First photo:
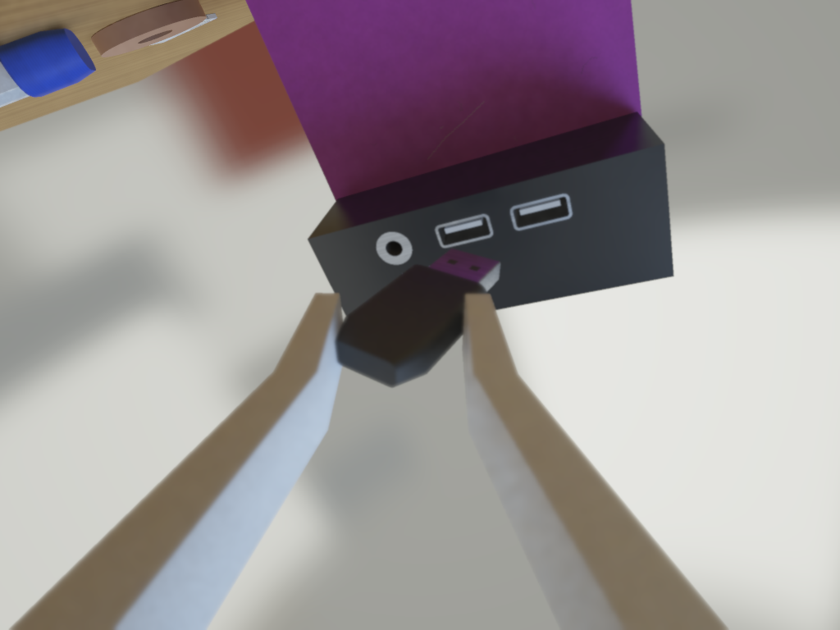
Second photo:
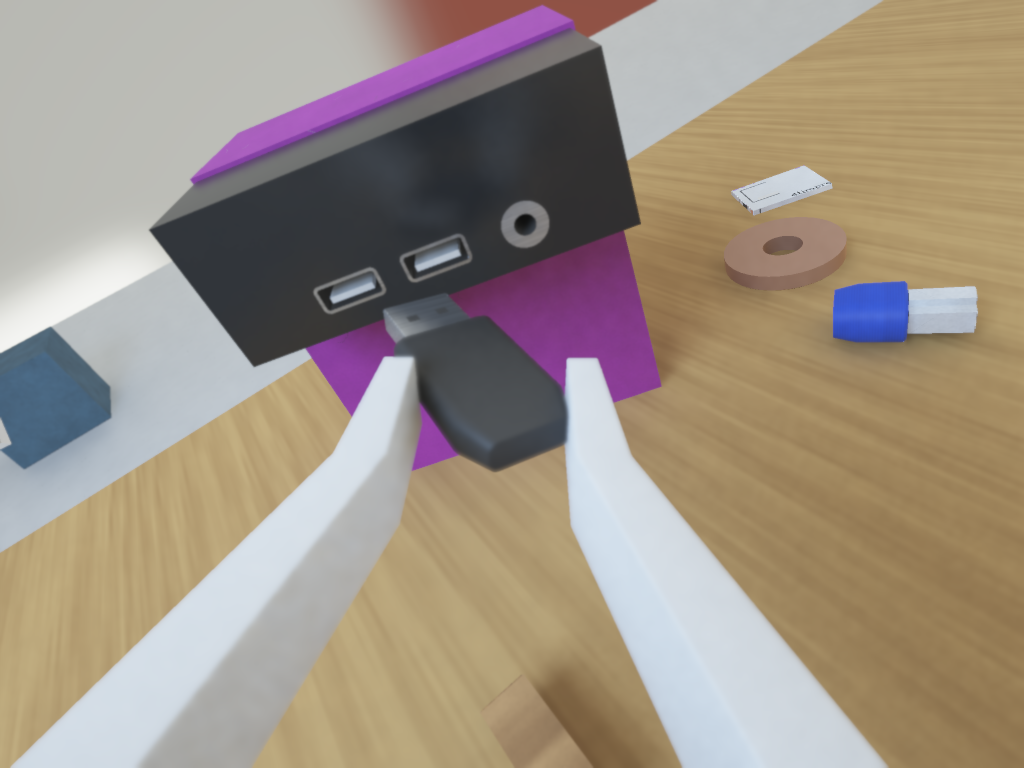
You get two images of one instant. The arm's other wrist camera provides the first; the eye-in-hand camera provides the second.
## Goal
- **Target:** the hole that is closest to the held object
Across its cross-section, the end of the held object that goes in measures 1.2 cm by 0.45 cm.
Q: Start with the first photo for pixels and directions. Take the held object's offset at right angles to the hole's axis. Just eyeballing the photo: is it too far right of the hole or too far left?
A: It's too far right.
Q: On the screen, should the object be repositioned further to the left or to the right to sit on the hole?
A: It should be repositioned further to the left.
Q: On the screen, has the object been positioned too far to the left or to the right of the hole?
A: It has been positioned too far to the right.
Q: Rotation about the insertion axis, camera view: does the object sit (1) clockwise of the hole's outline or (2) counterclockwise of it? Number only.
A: 1
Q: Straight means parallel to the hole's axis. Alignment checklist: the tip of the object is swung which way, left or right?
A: right
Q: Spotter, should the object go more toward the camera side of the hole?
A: No
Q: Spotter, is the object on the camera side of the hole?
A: Yes
